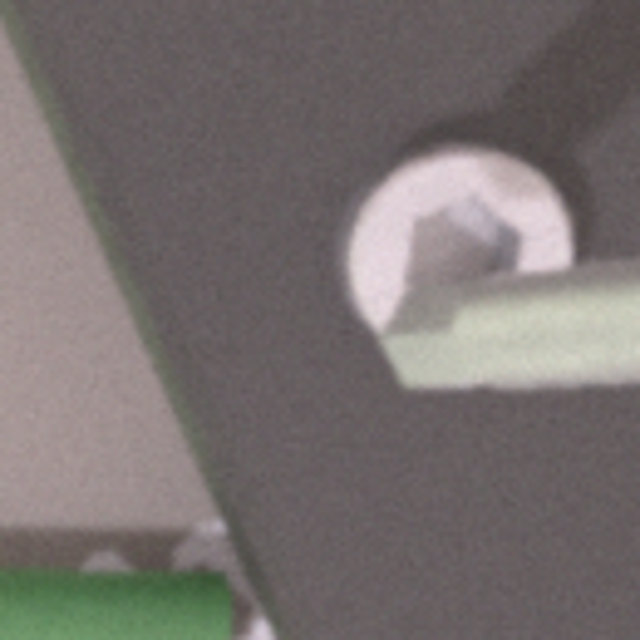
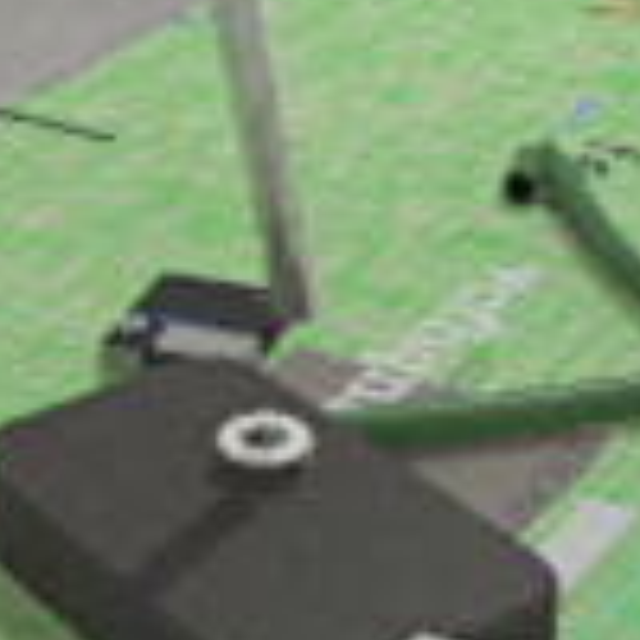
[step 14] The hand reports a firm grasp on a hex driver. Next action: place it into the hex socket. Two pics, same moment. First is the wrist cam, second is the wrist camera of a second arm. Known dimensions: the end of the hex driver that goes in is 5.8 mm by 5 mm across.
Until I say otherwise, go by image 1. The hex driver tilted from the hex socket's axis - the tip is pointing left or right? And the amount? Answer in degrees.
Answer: 11 degrees left
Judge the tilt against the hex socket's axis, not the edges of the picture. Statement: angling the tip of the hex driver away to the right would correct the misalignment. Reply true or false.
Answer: true
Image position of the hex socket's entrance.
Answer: x=466, y=258
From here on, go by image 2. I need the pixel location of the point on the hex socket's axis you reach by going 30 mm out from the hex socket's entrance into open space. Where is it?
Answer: x=261, y=224
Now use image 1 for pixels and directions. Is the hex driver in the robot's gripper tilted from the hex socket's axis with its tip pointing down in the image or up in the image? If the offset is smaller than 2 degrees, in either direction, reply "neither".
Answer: down
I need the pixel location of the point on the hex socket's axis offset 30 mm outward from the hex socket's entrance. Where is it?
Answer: x=593, y=326
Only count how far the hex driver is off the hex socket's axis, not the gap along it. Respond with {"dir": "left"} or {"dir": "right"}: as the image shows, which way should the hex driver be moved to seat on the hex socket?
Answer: {"dir": "right"}
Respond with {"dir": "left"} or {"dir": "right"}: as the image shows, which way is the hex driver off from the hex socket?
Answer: {"dir": "left"}
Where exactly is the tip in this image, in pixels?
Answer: x=430, y=337
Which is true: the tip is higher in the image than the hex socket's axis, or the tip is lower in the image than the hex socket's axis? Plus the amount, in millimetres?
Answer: 2.0 mm lower
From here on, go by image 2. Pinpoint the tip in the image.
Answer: x=296, y=313
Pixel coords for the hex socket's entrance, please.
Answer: x=264, y=436
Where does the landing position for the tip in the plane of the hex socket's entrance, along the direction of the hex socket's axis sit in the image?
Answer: x=297, y=422
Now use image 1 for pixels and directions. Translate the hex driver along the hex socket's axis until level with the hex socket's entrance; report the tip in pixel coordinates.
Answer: x=372, y=300
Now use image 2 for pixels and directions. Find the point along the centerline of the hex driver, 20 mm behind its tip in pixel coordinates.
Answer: x=271, y=187
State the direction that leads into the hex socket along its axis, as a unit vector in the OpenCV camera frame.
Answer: [0.05, 0.84, 0.54]
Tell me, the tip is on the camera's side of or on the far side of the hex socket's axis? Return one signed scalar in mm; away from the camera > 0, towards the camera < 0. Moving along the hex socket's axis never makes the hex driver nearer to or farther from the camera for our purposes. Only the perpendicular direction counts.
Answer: 3.4
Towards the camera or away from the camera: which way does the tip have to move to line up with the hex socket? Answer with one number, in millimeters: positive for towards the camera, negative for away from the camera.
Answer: 3.4
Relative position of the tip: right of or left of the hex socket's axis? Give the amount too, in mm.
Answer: 4.2 mm right
